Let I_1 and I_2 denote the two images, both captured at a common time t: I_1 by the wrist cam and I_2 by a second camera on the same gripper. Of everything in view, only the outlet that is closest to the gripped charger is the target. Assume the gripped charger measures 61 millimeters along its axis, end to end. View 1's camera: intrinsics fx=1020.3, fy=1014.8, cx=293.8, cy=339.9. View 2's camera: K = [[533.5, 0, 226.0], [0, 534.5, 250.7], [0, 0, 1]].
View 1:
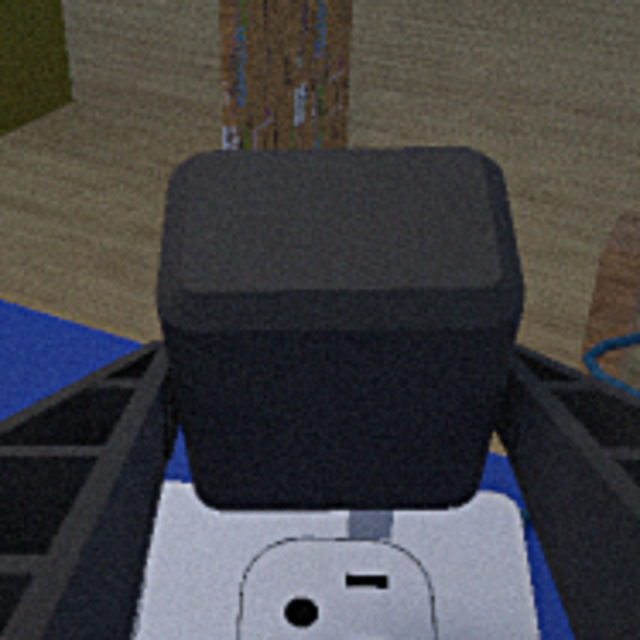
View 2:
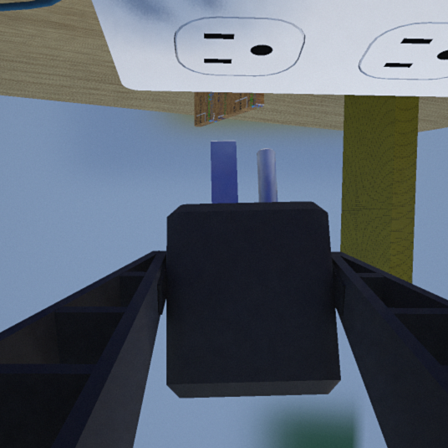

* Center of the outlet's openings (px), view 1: (337, 613)
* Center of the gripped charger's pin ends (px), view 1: (333, 498)
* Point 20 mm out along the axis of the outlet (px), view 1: (341, 544)
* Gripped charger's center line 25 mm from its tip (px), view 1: (334, 406)
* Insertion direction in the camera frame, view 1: [-0.01, 0.72, 0.70]
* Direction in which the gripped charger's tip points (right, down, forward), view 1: [0.02, 0.61, 0.79]
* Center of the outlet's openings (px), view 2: (238, 49)
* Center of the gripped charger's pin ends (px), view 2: (243, 151)
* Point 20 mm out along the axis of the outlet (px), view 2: (238, 125)
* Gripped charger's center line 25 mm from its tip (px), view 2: (246, 245)
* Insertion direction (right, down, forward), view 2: [0.00, -0.99, 0.12]
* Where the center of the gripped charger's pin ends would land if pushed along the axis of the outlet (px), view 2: (243, 58)
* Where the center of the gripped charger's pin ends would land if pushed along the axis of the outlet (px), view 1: (328, 589)
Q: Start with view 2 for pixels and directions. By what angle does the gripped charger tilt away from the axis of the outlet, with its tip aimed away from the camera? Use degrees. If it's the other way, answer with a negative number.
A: 8
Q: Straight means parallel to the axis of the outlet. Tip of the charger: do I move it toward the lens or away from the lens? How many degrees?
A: Toward the lens, 8°
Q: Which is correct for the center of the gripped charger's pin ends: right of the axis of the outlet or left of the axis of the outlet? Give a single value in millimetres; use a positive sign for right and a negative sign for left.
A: 1.2
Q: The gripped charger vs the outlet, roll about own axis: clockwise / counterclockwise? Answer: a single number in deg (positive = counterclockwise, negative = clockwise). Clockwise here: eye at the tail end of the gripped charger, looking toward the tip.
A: 2
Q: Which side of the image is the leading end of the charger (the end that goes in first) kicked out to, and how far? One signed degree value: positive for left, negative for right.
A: 2°
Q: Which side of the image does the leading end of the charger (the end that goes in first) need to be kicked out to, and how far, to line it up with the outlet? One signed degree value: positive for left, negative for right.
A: -2°
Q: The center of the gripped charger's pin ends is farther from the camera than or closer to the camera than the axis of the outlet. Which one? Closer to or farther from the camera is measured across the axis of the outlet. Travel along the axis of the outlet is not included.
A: Farther
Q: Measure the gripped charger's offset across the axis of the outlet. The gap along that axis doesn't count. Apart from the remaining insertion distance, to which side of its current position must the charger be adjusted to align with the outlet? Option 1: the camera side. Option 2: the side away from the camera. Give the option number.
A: 1
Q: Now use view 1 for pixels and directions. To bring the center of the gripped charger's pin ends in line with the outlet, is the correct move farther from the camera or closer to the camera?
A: Closer
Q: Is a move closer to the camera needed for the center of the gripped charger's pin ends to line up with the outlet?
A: Yes
